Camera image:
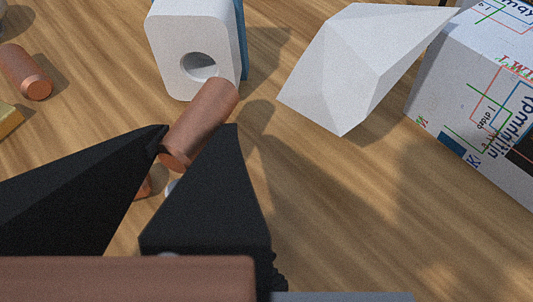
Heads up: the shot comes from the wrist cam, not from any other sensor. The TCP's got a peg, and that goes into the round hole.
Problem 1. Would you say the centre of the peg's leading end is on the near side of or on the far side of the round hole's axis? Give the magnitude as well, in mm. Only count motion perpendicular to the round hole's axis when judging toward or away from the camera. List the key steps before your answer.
Tip at [225, 88], round hole at [199, 67]
Gap along the axis ≈ 16.8 mm
Pushed straight in, it lands at [231, 59]
Its miss has a component of 16.8 px to the near side
Scale that way ≈ 1.77 px/mm
Offset = 16.8 / 1.77 = 9.5 mm
So: 9.5 mm to the near side

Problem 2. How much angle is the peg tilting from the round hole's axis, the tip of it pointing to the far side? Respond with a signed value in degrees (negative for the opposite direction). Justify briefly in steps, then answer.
If it were straight, the peg would be seen about 46° from end-on
It's seen about 54° from end-on
Its tail end leans 54 - 46 = 8° to the far side, so its tip points to the near side
So: -8

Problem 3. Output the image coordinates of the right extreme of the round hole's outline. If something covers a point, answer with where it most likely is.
[216, 72]

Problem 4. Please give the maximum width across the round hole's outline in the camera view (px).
36

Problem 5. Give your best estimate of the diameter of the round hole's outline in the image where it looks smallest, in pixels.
25

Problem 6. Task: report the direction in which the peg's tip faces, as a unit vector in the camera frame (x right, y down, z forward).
[0.40, -0.75, 0.52]

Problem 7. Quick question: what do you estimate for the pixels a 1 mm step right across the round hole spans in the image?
2.4

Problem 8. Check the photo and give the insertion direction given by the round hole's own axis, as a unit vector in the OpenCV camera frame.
[0.09, -0.81, 0.59]

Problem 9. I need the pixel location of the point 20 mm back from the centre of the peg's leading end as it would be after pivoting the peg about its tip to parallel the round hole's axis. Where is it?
[216, 127]
